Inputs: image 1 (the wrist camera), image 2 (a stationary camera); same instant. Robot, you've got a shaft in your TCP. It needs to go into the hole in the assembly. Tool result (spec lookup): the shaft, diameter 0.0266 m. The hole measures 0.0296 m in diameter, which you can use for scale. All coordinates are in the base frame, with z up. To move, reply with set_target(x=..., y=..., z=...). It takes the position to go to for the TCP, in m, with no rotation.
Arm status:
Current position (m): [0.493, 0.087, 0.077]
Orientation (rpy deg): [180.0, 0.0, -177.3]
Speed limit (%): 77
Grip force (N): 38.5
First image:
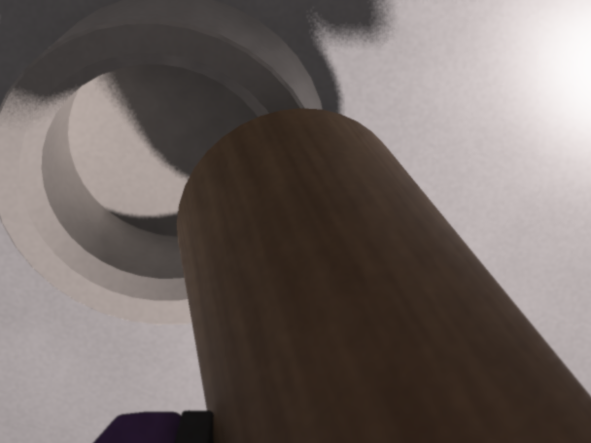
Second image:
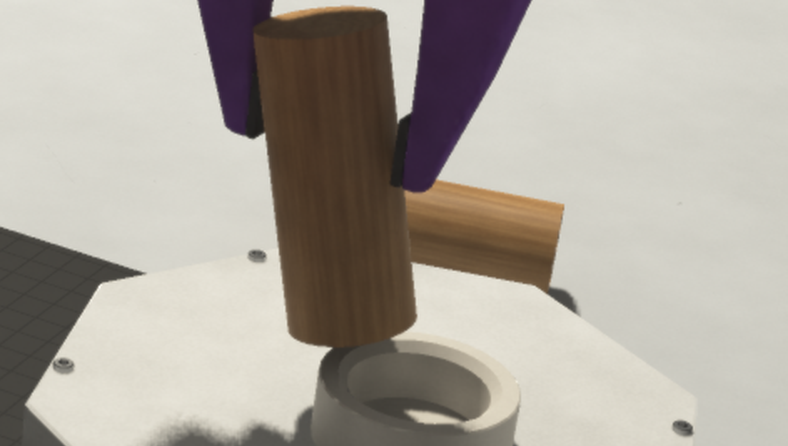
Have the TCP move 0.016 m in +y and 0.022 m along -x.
set_target(x=0.471, y=0.103, z=0.077)
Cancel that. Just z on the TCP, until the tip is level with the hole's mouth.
set_target(x=0.493, y=0.087, z=0.070)
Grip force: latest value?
38.5 N
